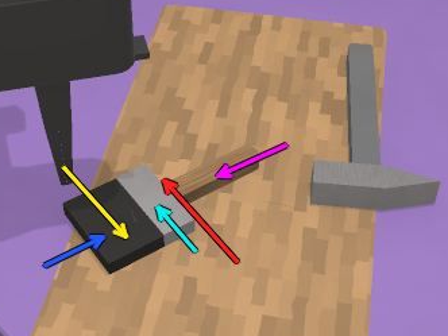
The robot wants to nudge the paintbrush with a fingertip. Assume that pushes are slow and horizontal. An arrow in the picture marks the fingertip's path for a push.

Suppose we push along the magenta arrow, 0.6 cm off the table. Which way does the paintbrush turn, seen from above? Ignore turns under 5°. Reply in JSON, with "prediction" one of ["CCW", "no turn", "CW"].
{"prediction": "no turn"}
